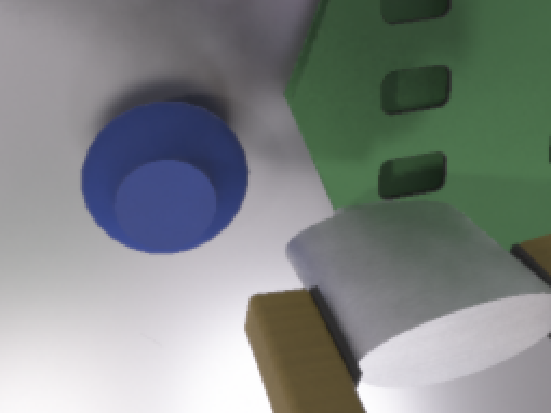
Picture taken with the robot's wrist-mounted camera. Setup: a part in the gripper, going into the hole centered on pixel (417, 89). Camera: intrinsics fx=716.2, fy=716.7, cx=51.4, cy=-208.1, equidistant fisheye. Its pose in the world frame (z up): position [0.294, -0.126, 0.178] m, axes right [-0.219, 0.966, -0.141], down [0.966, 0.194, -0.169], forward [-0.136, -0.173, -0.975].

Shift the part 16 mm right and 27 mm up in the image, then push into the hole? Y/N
No. Tilt the part's rear end 7.3 degrees left and 4.5 degrees up in the image, pivoting on its tip. Turn it 3.0 degrees counterclockwise, as seen from its rear end. Then make that move, and slide it straight in.
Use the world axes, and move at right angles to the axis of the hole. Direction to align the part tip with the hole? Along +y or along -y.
+y
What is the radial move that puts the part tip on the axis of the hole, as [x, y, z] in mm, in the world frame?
[-29.9, 9.4, 0.0]
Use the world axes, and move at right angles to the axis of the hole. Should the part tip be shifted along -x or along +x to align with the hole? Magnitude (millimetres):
30 mm -x
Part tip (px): (363, 220)
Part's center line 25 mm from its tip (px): (409, 272)
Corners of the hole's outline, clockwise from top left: (383, 73), (450, 64), (449, 105), (382, 115)
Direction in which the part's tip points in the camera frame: [0.01, 0.09, 1.00]
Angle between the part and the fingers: 5.1 degrees
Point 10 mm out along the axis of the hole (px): (431, 99)
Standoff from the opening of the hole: 14 mm
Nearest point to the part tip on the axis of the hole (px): (437, 103)
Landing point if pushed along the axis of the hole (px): (349, 198)
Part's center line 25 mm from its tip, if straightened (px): (395, 267)
